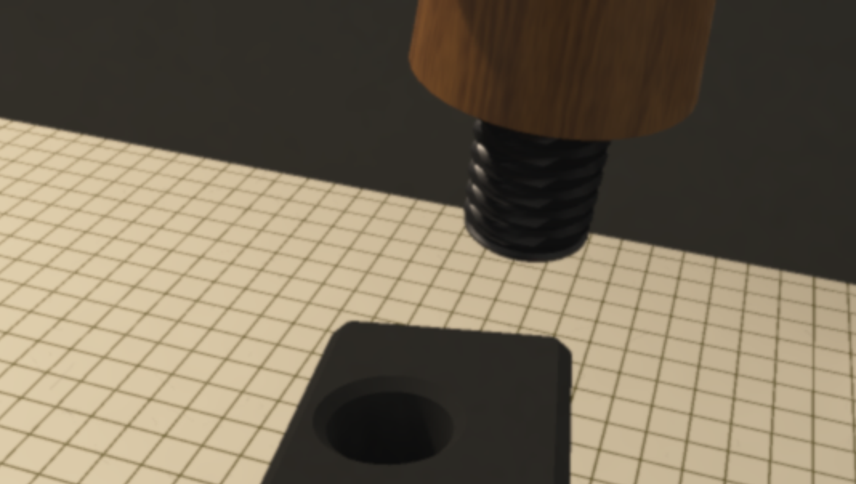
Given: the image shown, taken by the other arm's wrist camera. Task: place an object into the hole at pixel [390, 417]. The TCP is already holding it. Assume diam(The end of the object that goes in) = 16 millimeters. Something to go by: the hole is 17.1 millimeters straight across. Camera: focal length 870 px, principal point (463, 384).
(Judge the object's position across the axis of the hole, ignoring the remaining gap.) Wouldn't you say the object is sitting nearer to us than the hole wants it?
No

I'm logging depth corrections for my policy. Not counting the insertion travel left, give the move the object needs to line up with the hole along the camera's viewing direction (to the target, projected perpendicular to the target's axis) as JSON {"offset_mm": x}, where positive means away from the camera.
{"offset_mm": -6.2}

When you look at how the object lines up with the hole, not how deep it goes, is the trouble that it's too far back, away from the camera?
Yes

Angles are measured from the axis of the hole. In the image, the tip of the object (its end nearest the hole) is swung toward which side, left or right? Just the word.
left

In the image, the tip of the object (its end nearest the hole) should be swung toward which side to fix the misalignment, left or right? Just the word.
right

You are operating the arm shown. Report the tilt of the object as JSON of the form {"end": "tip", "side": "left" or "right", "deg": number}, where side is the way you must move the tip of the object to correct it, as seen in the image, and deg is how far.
{"end": "tip", "side": "right", "deg": 4.4}

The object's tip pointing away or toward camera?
away

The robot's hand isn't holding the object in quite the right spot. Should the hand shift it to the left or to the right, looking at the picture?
It should shift it to the left.

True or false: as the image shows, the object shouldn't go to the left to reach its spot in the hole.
False

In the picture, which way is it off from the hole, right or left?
right
